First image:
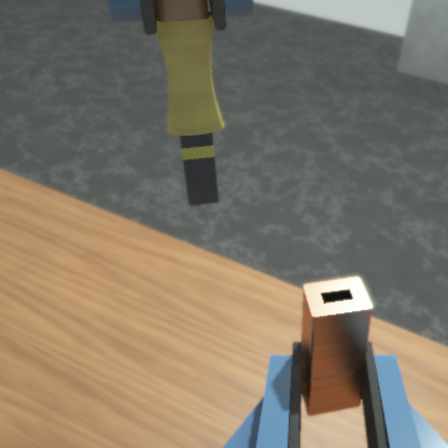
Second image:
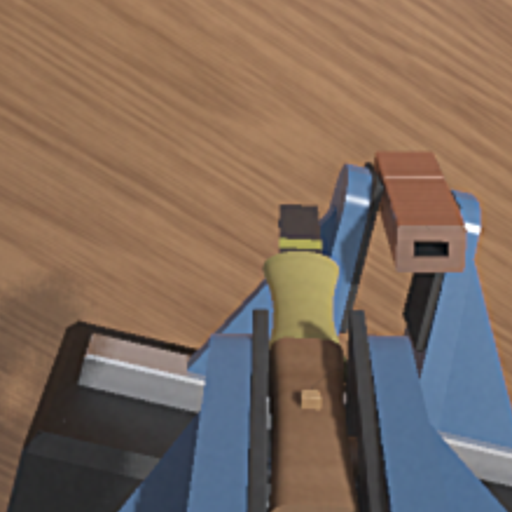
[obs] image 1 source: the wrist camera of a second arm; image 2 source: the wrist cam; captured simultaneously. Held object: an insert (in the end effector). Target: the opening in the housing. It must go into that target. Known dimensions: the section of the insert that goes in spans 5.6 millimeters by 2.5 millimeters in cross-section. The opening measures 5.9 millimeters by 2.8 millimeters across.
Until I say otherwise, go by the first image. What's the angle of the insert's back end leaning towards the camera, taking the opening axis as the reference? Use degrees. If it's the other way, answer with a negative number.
-1

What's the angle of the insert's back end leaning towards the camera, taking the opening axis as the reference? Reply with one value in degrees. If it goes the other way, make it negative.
-1

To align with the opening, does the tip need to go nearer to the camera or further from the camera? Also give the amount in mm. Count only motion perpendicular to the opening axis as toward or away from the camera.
10.4 mm nearer

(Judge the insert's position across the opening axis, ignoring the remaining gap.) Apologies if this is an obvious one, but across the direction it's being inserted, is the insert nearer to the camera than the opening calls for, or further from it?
further

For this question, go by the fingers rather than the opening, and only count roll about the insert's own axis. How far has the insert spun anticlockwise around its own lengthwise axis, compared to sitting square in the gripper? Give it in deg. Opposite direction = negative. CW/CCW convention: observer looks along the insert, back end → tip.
-2

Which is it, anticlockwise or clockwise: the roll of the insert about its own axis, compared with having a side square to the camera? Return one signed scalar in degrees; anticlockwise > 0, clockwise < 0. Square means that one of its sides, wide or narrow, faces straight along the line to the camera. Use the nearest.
-2

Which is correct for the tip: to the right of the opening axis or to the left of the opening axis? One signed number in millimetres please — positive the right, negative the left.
-25.3

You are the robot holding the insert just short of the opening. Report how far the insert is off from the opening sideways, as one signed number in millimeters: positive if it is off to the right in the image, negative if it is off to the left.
-25.3 mm

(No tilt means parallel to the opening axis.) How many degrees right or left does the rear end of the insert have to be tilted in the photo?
2° right.
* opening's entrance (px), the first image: (337, 296)
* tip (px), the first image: (203, 200)
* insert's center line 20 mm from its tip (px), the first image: (193, 104)
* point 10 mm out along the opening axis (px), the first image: (340, 254)
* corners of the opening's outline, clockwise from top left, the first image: (320, 292), (349, 288), (354, 299), (323, 303)
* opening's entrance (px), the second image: (431, 249)
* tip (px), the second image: (298, 212)
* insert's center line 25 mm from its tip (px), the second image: (302, 313)
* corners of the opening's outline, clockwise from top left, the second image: (414, 241), (449, 241), (448, 256), (413, 256)
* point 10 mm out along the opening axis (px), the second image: (443, 284)
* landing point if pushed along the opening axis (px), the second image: (292, 166)
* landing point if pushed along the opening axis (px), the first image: (207, 261)
